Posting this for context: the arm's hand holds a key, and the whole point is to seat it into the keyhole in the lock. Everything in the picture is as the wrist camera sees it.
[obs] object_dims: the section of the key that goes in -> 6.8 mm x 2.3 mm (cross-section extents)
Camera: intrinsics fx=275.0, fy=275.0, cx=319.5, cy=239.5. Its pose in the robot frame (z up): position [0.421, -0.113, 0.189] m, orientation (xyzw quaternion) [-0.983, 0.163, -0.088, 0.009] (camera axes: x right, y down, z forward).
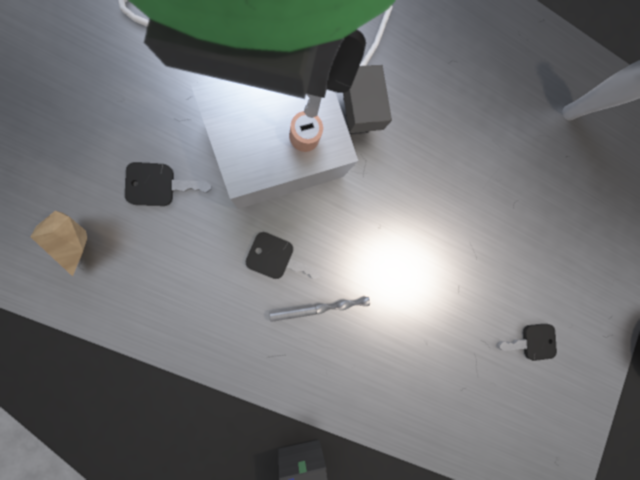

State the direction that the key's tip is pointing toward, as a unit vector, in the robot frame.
[0.00, -0.07, -1.00]
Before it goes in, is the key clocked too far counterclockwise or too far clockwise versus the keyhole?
clockwise
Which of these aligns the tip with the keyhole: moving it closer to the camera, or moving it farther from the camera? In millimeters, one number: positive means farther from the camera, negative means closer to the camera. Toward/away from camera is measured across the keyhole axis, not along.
-0.1
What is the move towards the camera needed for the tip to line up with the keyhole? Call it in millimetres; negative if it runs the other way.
0.1
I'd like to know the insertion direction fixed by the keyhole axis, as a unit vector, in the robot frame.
[0.00, 0.00, -1.00]
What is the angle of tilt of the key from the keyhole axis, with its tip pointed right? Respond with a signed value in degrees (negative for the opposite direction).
2
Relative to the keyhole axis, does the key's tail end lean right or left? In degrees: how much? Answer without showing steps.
2 degrees left
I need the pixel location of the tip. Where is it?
(310, 115)
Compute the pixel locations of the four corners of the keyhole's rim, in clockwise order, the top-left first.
(299, 126), (312, 122), (314, 127), (301, 131)
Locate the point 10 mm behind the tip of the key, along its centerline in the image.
(312, 103)
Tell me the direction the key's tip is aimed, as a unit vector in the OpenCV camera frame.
[-0.15, 0.11, 0.98]
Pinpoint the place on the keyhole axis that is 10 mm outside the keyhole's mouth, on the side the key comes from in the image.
(309, 117)
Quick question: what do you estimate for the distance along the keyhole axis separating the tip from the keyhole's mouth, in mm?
12.3
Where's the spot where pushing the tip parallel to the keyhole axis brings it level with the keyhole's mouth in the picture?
(307, 126)
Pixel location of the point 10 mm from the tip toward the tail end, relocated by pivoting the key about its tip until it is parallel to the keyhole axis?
(313, 104)
